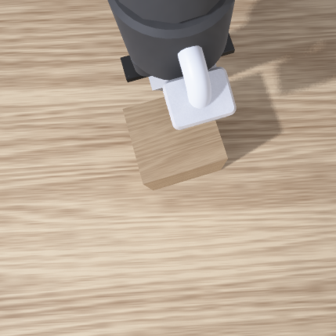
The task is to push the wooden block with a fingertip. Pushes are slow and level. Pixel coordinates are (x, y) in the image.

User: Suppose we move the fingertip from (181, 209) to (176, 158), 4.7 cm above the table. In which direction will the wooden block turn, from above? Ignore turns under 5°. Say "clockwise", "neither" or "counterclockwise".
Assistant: neither
